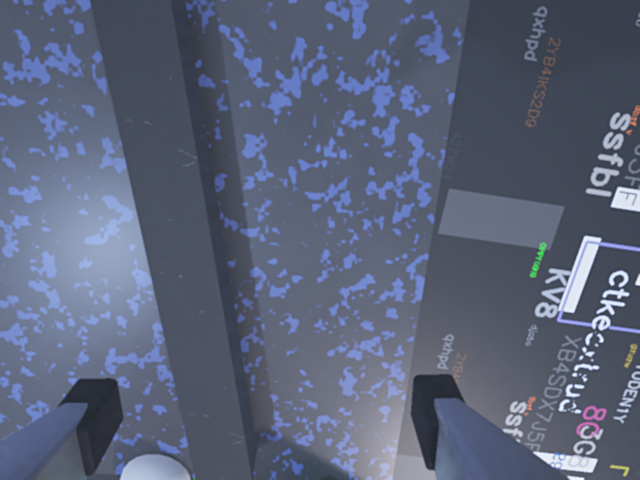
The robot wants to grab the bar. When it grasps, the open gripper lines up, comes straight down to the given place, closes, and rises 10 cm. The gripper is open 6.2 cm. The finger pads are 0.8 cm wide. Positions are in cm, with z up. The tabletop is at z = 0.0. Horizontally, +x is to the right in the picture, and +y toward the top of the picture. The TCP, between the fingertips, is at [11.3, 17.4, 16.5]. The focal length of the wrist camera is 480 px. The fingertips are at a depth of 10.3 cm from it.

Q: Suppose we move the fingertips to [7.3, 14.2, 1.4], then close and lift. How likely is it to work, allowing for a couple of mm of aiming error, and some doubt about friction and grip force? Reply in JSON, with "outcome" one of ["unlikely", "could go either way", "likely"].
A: {"outcome": "could go either way"}

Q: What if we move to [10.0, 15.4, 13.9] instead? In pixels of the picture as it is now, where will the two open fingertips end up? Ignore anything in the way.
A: [121, 399] and [344, 396]
